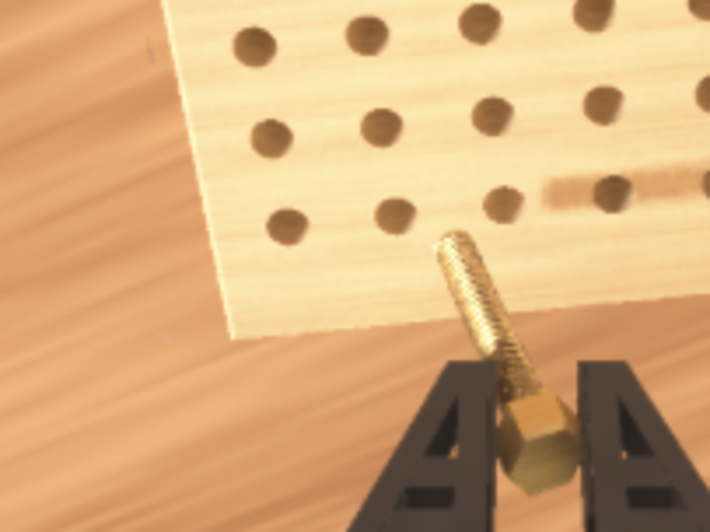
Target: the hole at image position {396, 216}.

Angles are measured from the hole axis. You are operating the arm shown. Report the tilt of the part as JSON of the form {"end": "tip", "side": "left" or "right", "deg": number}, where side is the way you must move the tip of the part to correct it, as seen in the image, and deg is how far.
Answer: {"end": "tip", "side": "right", "deg": 18}
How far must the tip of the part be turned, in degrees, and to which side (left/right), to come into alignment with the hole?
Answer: 18 degrees, right
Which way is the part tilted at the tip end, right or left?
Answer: Left
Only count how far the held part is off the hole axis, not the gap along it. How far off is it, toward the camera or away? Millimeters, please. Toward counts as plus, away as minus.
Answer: +2 mm
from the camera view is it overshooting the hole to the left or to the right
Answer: to the right
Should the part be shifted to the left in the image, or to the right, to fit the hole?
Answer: It should be shifted to the left.
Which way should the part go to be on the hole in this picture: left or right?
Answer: left
